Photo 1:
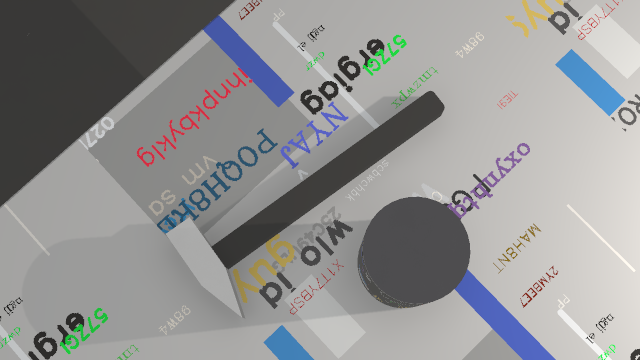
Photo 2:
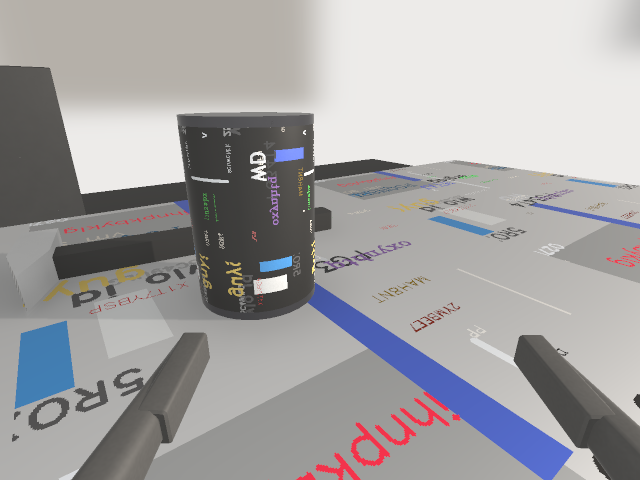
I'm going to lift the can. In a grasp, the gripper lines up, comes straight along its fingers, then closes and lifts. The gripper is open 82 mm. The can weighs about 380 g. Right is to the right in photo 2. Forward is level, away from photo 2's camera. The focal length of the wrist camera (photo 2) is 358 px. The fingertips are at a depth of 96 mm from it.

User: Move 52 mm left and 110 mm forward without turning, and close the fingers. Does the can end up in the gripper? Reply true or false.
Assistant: false
